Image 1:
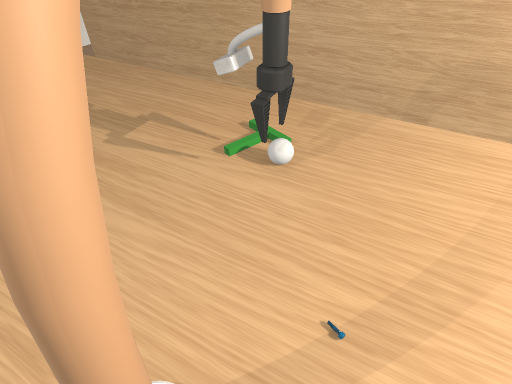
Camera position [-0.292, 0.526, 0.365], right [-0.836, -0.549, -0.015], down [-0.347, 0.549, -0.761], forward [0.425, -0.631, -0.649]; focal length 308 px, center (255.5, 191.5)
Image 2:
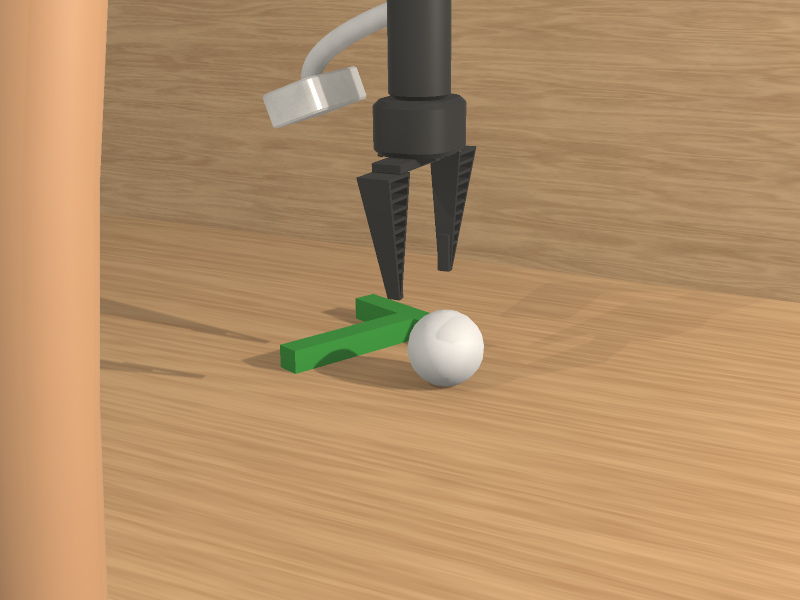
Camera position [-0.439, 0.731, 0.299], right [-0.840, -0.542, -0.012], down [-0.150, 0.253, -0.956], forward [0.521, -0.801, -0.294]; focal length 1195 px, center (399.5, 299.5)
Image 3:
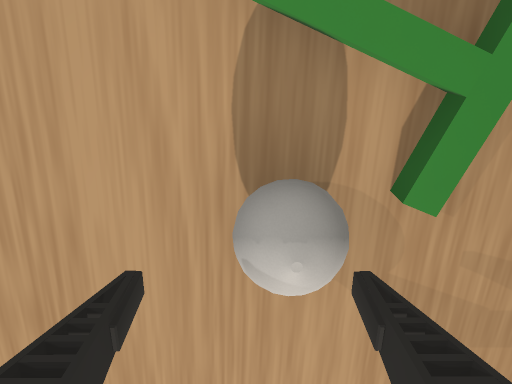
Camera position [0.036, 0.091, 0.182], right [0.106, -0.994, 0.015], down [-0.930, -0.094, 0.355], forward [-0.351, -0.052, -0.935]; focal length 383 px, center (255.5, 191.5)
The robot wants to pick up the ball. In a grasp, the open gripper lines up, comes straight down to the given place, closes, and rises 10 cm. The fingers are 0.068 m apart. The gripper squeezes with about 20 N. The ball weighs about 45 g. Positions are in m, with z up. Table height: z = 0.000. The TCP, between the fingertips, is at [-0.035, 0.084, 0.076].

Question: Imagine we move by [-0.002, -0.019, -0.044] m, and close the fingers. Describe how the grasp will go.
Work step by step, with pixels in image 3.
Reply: Open fingertips: [214, 232] and [369, 232]
Their height above the table: 0.032 m
Way in: clear.
The fingers overlap it by 0.021 m from their tips.
Width at the pads: 0.050 m
Once gripped, the pads press on it about 10° from head-on.
Weight: about 45 g
Center of mass: [290, 236], 0.005 m horizontally from the middle of where it's gripped
The pads can hold that.
Answer: It's held firmly, and lifts cleanly.

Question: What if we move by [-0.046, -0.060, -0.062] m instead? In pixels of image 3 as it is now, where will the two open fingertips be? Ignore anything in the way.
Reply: [289, 297] and [417, 297]

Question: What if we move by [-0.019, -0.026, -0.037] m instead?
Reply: [225, 275] and [380, 275]

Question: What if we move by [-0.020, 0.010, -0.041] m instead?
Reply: [145, 263] and [298, 264]

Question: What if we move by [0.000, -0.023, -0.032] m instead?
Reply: [220, 241] and [387, 241]

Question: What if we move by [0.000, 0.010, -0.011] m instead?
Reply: [122, 262] and [316, 262]

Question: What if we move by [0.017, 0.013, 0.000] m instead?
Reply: [102, 232] and [322, 233]

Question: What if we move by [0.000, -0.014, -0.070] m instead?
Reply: [208, 203] and [344, 203]
